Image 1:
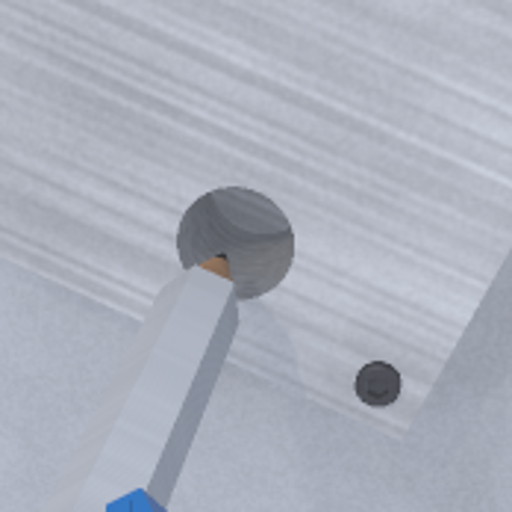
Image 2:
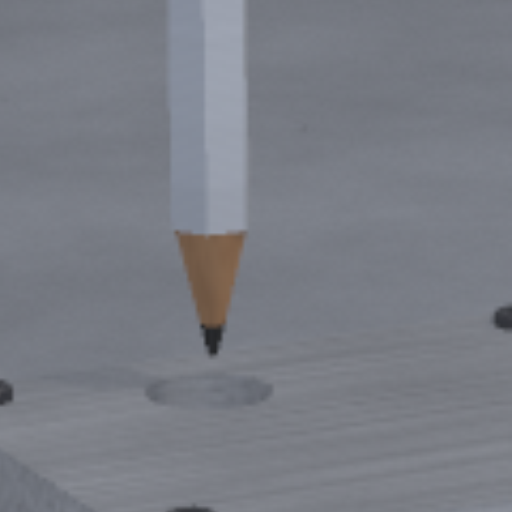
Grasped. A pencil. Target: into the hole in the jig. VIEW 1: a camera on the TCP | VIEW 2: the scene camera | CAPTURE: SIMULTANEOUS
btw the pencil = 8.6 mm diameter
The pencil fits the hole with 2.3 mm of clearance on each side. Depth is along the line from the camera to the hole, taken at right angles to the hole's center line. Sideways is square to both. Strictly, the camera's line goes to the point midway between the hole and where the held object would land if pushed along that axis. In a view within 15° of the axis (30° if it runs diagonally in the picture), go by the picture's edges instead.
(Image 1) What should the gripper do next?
It's lined up and straight, so push it straight in.
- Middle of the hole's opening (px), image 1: (235, 244)
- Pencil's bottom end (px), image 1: (222, 257)
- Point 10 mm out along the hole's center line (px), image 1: (220, 278)
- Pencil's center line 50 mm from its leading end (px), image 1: (118, 482)
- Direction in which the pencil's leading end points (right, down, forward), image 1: [0.24, -0.45, 0.86]
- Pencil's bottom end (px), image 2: (212, 354)
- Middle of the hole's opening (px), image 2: (209, 391)
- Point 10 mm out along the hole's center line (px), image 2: (207, 296)
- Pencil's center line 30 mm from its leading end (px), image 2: (208, 62)
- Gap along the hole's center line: 3.7 mm
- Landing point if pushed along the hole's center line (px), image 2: (213, 389)
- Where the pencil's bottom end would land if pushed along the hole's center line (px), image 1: (228, 245)
